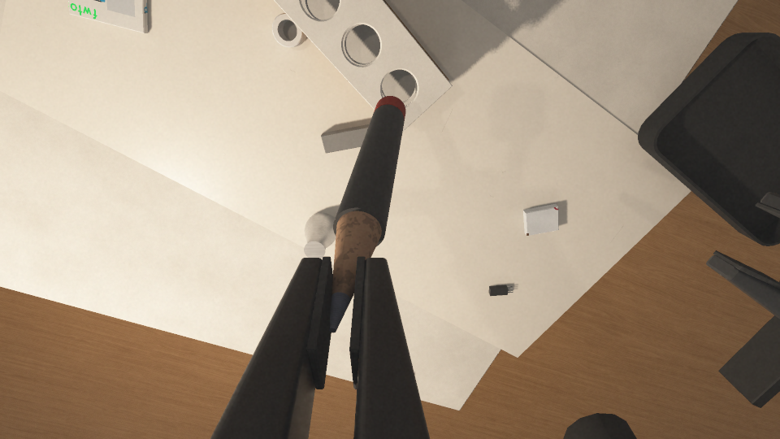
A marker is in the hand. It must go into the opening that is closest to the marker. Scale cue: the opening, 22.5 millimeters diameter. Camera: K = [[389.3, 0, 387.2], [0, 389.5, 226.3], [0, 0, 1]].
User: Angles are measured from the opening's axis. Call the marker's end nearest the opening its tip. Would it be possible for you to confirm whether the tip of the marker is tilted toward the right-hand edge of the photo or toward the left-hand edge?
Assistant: It is tilted toward the right-hand edge.

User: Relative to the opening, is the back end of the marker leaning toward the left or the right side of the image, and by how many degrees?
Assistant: Toward the left side, 6 degrees

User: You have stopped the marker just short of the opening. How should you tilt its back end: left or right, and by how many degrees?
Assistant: Right, 6°

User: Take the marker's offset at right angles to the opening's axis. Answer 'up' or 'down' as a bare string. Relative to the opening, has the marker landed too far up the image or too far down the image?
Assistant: down

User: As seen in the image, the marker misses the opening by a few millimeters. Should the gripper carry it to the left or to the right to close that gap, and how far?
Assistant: To the right, 6 mm

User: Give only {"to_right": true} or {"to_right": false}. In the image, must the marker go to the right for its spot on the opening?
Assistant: {"to_right": true}

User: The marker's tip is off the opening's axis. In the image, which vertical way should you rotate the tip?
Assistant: Down

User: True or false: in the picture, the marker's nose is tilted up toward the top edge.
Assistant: True
